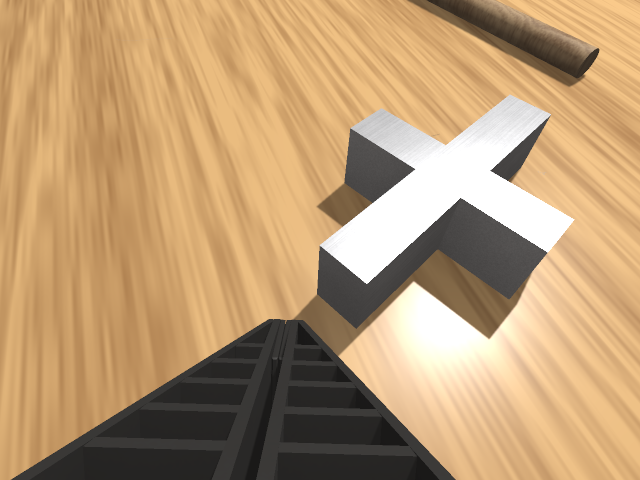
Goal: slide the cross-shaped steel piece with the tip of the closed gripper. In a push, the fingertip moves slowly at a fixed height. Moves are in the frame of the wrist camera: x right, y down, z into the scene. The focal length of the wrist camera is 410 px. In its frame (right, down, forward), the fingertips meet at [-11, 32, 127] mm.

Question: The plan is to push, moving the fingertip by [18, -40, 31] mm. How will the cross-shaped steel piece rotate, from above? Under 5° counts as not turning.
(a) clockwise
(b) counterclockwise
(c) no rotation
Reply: a

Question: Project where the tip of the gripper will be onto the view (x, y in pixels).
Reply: [338, 216]
